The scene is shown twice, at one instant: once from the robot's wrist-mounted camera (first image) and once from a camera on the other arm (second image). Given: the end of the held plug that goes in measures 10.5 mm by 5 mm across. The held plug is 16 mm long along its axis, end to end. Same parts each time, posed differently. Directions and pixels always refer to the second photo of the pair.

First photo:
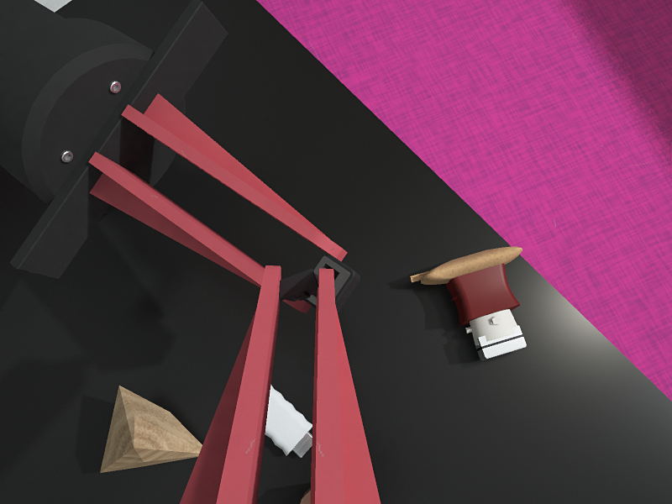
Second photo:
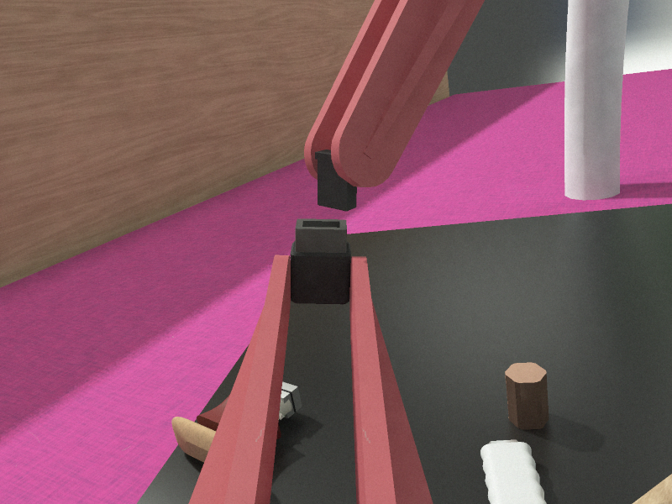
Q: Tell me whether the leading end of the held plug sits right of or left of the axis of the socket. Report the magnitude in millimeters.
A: Right, 4.5 mm
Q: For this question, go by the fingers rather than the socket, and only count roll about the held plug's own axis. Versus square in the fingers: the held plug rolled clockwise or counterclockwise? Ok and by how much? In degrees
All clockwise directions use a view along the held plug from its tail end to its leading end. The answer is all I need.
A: Counterclockwise, 23 degrees
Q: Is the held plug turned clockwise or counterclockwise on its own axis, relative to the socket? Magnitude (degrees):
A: Clockwise, 36 degrees
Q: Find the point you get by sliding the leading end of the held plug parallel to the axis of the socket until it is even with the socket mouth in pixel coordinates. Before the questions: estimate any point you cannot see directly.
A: [336, 226]

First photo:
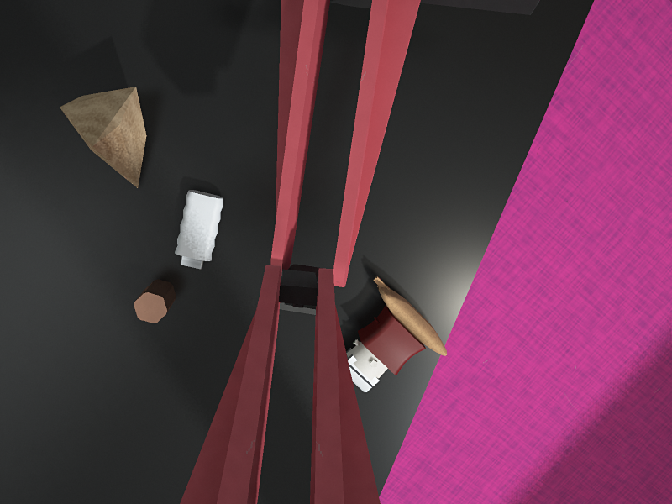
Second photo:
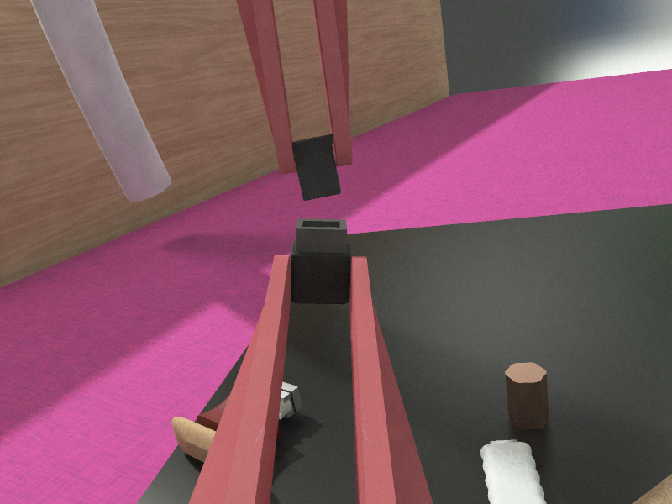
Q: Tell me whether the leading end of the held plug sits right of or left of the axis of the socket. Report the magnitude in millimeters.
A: Right, 0.2 mm
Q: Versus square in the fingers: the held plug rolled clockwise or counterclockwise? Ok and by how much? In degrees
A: Clockwise, 4 degrees
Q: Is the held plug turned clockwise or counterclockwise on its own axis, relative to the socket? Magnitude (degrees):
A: Clockwise, 1 degree
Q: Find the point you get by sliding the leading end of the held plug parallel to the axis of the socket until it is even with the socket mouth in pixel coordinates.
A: [322, 235]

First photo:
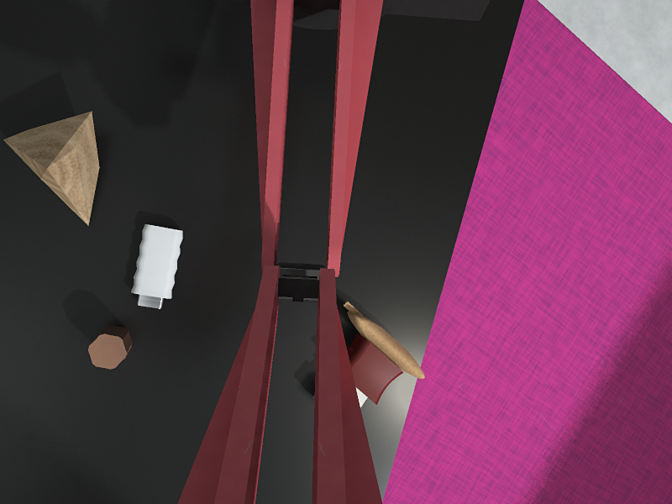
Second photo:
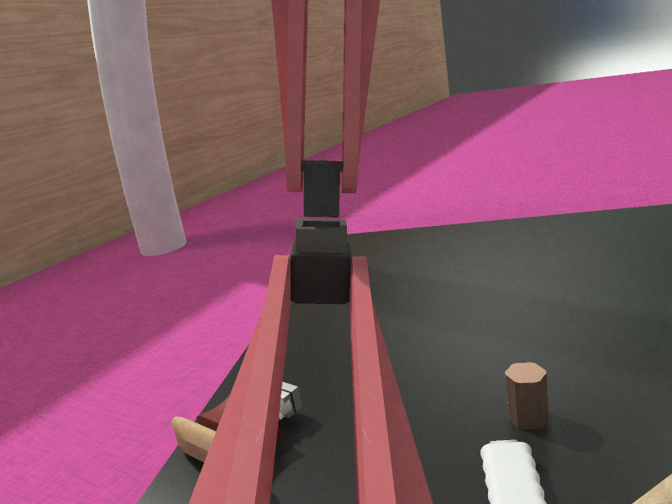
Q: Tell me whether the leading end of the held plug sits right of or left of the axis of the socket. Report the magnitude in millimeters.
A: 0.0 mm
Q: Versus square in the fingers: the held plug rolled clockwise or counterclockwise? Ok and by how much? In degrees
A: 0 degrees
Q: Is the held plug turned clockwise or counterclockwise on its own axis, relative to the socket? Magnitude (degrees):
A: 0 degrees
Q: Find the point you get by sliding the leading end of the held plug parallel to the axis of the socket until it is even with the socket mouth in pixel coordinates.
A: [321, 224]

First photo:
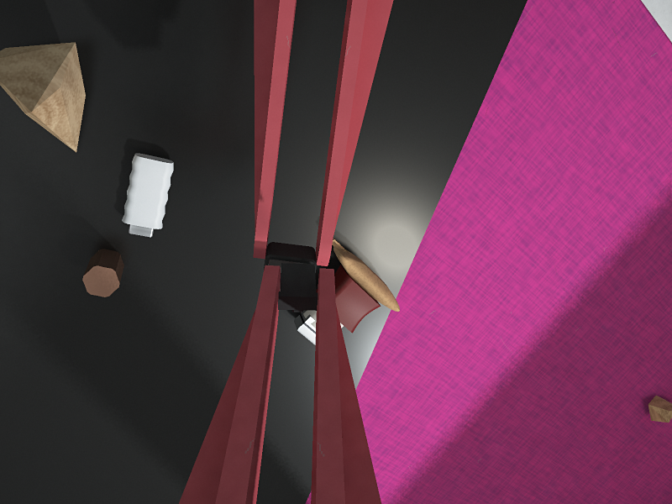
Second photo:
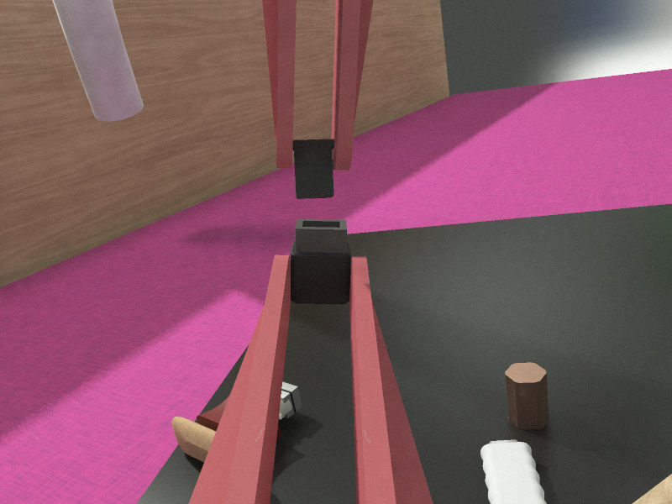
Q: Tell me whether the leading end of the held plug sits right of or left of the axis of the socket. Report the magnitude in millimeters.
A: Left, 2.0 mm
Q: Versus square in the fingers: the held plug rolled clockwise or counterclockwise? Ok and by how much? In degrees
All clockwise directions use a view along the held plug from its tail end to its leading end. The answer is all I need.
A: Clockwise, 1 degree
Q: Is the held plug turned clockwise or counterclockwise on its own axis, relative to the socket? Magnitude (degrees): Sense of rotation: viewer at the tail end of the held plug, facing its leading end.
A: Counterclockwise, 4 degrees
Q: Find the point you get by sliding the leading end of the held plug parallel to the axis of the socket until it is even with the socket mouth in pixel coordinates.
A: [314, 233]

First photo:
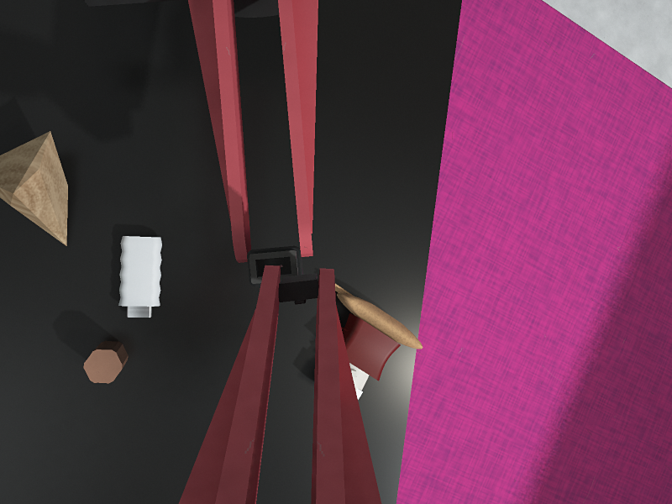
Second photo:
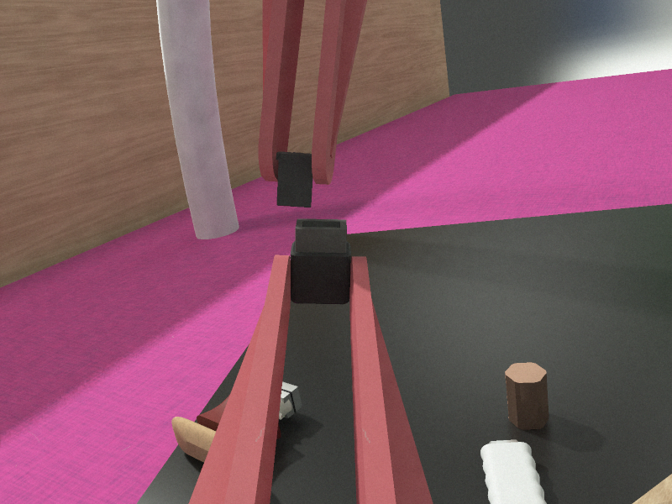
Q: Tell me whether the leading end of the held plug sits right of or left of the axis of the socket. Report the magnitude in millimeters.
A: Left, 8.4 mm
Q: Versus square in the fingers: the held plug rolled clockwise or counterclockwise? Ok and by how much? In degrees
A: Counterclockwise, 10 degrees
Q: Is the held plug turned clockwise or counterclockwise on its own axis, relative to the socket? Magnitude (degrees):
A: Counterclockwise, 2 degrees
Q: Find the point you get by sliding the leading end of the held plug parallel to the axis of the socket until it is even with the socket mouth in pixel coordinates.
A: [294, 217]
